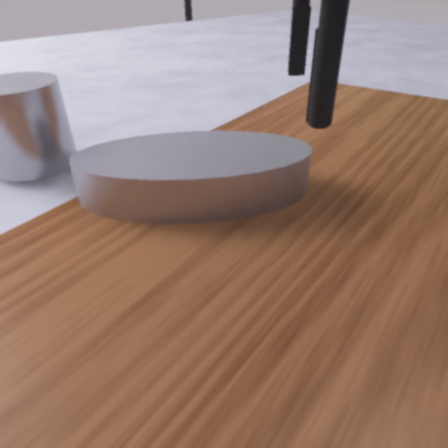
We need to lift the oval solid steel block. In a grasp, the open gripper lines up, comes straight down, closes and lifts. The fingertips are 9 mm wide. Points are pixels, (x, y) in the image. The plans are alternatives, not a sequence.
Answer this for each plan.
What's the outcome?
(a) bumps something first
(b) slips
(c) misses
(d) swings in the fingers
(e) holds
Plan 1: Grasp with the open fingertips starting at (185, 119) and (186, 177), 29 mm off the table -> c
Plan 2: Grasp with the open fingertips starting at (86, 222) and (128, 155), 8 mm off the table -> b
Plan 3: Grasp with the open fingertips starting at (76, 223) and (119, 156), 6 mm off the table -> b
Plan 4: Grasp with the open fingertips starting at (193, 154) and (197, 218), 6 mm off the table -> e
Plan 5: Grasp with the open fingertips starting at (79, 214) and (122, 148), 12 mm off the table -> b
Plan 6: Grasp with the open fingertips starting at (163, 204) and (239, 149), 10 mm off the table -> a
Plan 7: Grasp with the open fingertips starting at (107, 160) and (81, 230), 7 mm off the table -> b
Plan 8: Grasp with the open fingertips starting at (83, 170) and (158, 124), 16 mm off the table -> a
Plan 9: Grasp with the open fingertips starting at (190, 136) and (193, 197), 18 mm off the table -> e
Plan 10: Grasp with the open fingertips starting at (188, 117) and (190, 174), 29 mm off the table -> c
